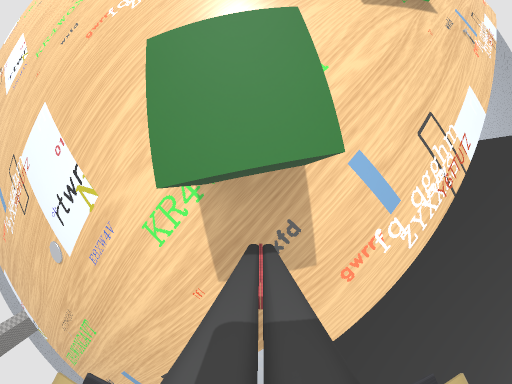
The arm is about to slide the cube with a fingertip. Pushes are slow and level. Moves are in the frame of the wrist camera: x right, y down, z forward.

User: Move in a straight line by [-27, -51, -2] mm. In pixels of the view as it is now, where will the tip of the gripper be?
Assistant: [211, 155]

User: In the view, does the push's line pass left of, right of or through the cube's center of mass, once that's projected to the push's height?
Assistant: Left of it

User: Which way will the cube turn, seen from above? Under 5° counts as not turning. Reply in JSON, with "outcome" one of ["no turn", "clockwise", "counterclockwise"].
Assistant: {"outcome": "clockwise"}

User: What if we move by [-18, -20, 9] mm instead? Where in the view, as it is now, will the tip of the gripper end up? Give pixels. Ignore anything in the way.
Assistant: [229, 211]
